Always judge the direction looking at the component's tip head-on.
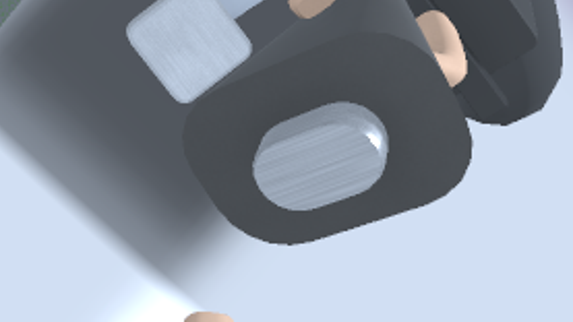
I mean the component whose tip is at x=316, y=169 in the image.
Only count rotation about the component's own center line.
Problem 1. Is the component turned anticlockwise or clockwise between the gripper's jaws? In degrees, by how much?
11 degrees clockwise
